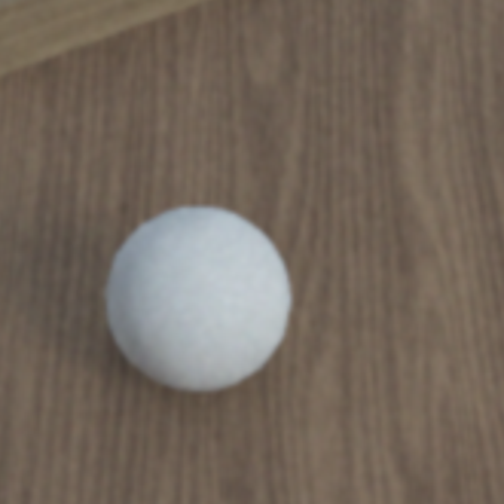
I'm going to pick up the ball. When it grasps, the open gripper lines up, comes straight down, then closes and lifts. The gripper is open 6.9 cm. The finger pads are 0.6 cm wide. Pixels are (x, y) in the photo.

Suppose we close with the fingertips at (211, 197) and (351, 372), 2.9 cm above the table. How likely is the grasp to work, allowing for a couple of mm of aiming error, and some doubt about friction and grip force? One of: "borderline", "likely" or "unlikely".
unlikely
